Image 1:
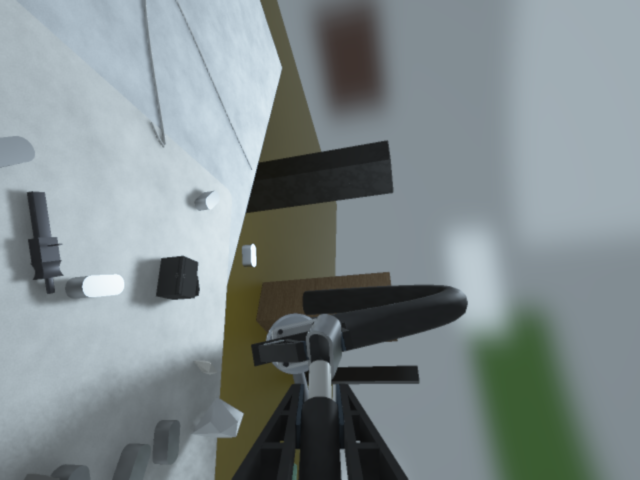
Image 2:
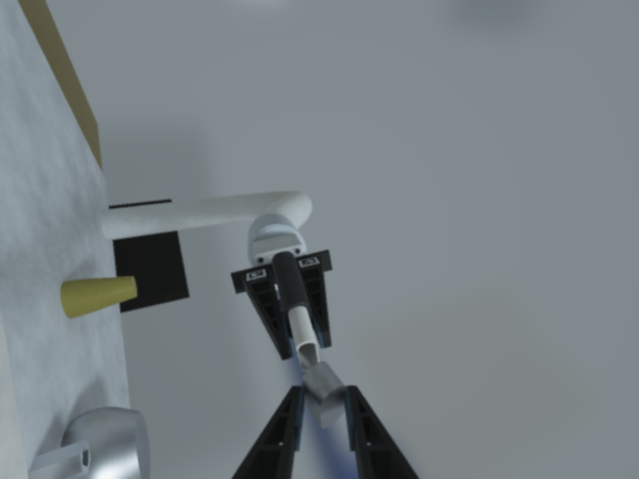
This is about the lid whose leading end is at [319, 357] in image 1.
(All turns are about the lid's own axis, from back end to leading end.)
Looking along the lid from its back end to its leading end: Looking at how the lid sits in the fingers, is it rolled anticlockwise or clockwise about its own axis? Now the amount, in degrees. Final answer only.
Anticlockwise, 1°
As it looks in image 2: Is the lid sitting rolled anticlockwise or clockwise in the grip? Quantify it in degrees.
Anticlockwise, 1°
